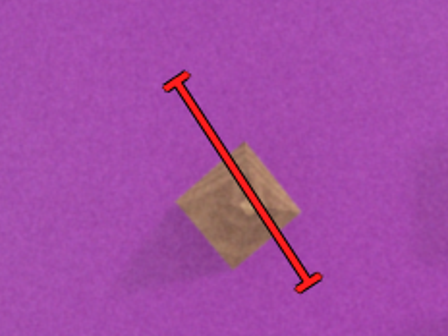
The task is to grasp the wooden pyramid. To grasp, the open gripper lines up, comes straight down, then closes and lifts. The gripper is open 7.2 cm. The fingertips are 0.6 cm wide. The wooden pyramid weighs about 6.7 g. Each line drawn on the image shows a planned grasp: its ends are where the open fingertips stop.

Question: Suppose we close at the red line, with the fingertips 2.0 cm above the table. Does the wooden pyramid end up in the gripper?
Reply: Yes
